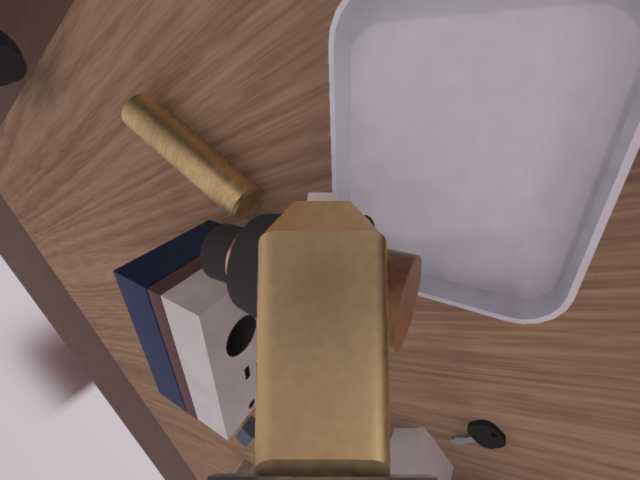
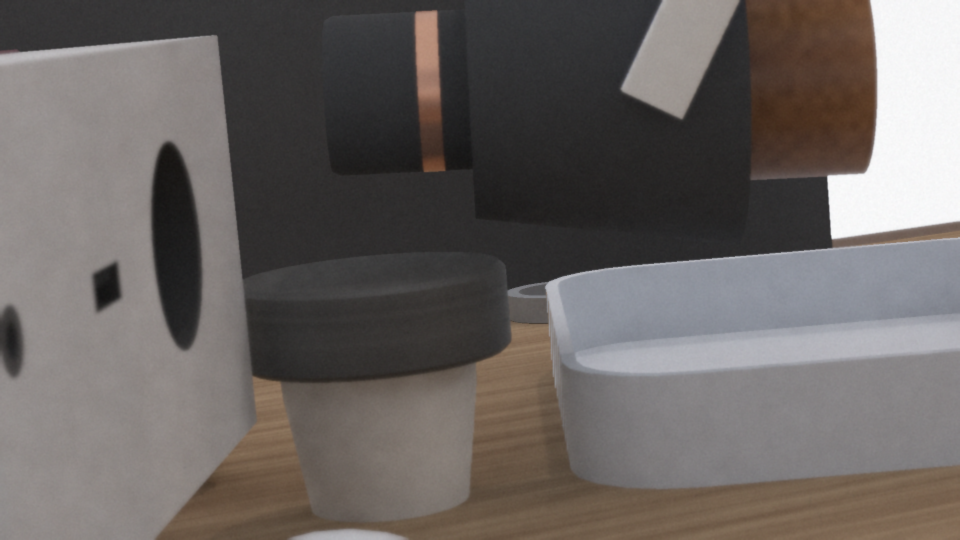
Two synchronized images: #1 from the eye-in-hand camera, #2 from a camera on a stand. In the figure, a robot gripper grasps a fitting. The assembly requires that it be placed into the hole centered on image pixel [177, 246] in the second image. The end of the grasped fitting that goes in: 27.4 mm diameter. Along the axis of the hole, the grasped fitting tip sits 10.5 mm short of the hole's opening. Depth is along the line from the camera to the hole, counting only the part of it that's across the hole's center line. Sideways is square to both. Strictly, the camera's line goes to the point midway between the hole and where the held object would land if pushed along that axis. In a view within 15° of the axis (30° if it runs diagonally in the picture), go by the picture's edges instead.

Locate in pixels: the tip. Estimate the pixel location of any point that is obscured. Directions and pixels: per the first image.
x=220, y=251
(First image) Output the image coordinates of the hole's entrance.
x=242, y=335
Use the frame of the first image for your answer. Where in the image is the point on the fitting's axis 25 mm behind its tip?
x=262, y=262
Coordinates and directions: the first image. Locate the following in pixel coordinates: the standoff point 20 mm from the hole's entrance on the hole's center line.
x=266, y=348
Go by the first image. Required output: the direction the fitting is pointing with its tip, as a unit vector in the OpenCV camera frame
[-0.88, -0.19, 0.43]
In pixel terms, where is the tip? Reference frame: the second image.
x=329, y=96
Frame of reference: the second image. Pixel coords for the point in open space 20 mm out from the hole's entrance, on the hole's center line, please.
x=322, y=234
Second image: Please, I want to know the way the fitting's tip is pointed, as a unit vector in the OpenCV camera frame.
[-1.00, 0.05, 0.00]
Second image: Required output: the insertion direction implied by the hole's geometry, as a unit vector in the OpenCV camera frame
[-0.99, 0.08, 0.09]
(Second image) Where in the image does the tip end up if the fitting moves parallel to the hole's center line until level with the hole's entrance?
x=269, y=101
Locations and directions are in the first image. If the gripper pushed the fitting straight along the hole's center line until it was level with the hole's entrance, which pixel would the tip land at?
x=205, y=244
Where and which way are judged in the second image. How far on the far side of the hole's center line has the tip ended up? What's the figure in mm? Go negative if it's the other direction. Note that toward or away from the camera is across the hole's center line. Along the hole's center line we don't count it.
77.5
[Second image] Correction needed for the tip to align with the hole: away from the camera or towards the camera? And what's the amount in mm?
77.5 mm towards
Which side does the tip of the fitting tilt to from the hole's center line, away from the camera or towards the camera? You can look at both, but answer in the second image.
Towards
